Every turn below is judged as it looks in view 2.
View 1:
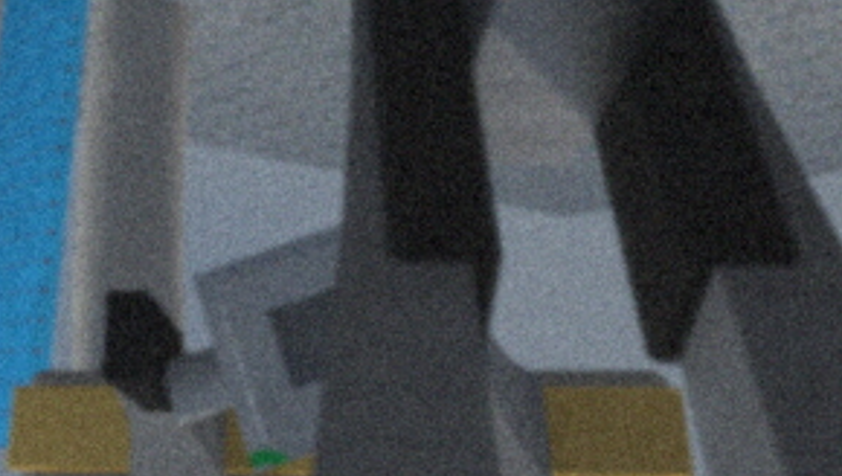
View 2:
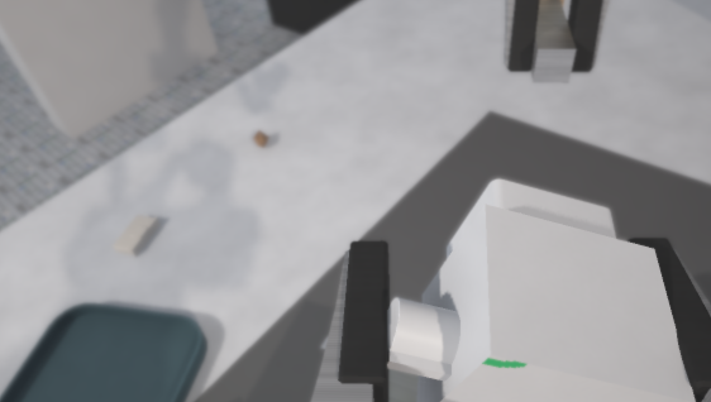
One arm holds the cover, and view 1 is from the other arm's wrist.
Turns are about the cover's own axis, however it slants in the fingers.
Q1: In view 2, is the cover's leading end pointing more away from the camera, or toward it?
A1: away
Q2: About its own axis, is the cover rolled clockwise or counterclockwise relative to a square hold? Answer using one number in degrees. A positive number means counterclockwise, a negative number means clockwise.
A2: -18
